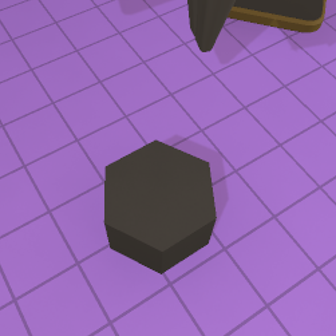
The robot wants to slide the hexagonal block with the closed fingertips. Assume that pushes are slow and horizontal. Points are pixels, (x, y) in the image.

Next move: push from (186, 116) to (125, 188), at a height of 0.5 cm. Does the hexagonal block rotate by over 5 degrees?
Yes.
